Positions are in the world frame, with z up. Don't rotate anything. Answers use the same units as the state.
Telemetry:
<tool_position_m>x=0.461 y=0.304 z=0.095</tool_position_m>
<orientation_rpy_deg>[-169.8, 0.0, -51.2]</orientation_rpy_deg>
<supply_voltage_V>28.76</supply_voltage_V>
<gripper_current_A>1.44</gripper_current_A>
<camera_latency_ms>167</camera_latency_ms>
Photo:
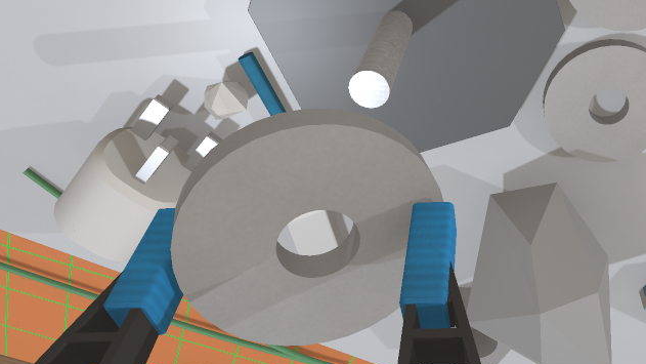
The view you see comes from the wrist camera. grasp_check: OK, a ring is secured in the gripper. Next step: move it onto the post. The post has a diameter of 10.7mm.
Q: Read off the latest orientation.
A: [-169.8, 0.0, -51.2]

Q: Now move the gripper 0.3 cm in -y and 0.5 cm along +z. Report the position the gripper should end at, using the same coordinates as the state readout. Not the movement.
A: x=0.461 y=0.301 z=0.100
